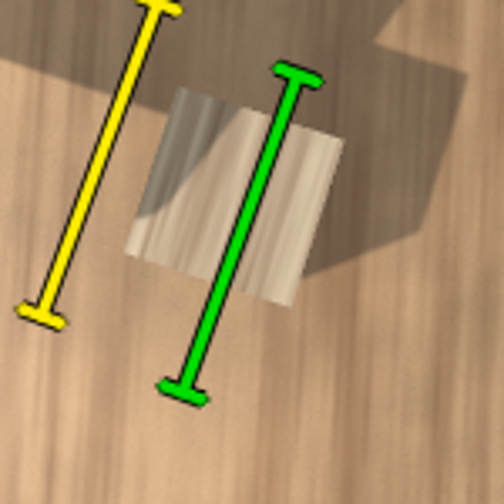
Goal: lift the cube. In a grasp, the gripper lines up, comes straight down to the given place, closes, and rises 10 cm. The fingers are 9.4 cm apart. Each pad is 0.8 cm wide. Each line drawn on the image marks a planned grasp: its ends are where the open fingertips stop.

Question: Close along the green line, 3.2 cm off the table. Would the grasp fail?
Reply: No
